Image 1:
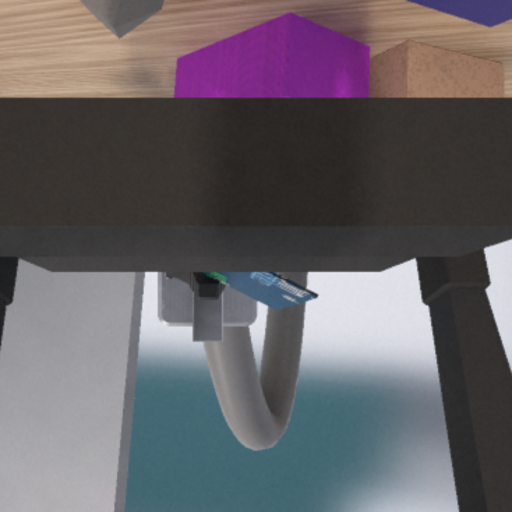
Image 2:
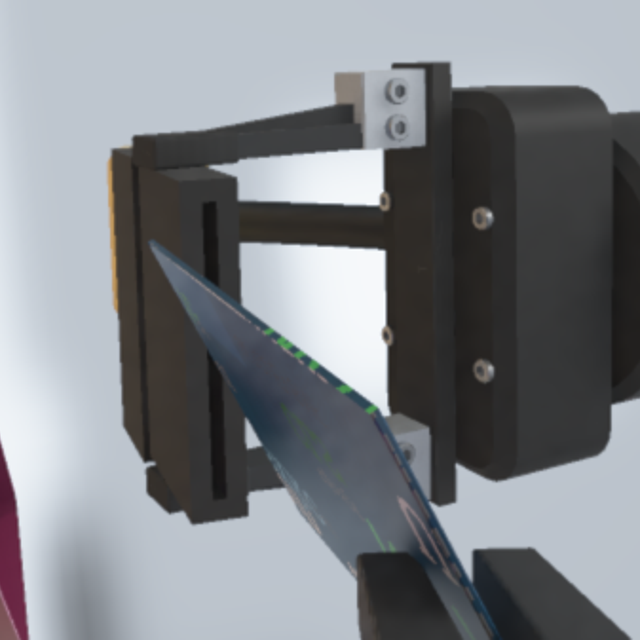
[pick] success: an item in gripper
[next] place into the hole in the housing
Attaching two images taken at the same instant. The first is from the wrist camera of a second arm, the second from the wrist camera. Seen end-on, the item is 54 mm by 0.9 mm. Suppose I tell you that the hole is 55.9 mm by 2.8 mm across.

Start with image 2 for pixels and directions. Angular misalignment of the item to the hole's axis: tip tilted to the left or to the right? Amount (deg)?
Right, 1°

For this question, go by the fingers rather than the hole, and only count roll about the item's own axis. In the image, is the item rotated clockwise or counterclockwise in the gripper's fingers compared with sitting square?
counterclockwise

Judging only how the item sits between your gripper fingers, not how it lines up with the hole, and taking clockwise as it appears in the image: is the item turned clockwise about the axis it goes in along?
No

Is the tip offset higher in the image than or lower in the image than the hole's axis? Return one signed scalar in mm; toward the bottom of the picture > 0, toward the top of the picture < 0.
-1

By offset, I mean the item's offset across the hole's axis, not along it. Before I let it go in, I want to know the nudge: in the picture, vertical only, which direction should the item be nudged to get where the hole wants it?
Down

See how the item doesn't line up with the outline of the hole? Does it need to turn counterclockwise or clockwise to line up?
clockwise

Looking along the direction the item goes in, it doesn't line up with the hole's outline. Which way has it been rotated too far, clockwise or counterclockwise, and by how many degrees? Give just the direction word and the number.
counterclockwise 27
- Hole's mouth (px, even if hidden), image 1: (216, 244)
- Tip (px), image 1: (211, 242)
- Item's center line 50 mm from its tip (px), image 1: (210, 265)
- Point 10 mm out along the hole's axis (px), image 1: (215, 251)
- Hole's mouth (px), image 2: (214, 352)
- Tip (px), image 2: (228, 379)
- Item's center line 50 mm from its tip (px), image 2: (347, 502)
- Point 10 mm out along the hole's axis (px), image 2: (230, 368)
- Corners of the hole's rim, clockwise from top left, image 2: (201, 202), (216, 201), (227, 498), (212, 500)
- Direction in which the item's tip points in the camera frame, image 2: [-0.23, -0.08, 0.97]
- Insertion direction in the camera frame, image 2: [-0.24, -0.09, 0.97]
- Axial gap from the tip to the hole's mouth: 19 mm
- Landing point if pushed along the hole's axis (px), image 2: (197, 349)
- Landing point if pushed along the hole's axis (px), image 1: (211, 228)
